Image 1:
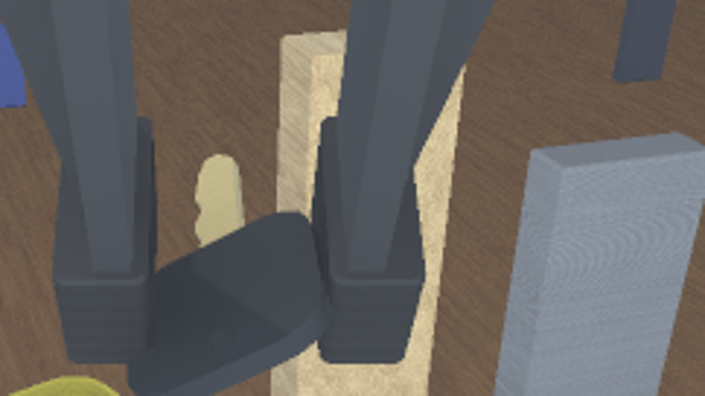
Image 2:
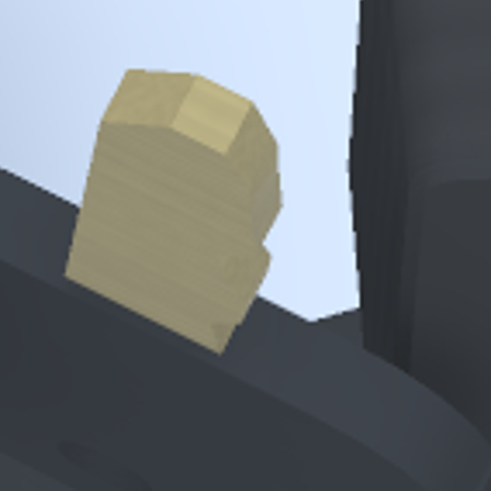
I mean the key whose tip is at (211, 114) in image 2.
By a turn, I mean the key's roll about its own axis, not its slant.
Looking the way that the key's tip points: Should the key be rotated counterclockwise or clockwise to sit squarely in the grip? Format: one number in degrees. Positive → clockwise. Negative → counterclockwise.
+29
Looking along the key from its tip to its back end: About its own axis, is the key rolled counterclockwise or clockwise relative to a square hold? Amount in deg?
Clockwise, 29 degrees
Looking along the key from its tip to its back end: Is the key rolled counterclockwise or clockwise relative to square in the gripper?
Clockwise
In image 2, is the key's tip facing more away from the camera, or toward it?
Toward
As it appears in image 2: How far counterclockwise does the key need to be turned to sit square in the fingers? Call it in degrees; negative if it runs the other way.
+29
